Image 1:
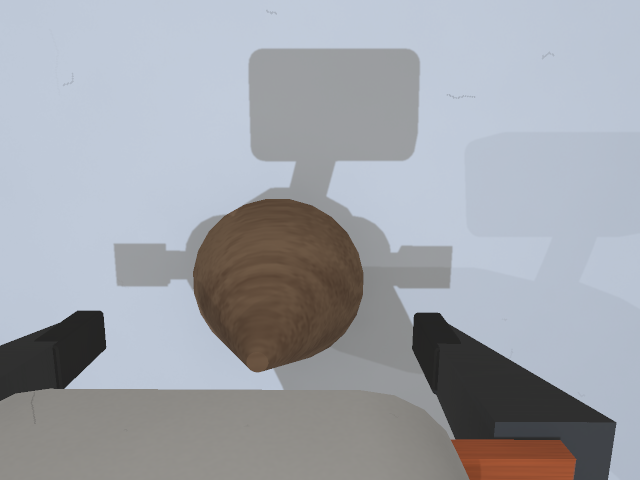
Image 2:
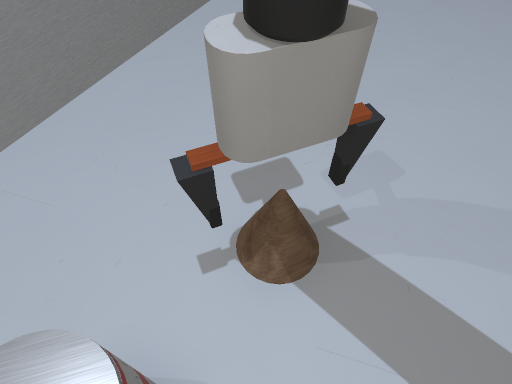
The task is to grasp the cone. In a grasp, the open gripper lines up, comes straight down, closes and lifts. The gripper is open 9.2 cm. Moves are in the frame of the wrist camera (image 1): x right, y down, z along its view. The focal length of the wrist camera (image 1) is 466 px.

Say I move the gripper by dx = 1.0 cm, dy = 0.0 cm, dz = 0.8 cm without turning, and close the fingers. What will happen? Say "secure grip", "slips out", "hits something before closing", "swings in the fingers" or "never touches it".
secure grip

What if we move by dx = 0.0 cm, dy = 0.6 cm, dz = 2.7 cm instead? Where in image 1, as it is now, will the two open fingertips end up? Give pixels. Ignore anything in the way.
(140, 331) and (397, 333)

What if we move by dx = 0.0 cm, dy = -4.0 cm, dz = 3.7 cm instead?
(150, 205) and (393, 207)

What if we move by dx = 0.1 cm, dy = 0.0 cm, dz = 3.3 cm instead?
(149, 312) and (396, 314)
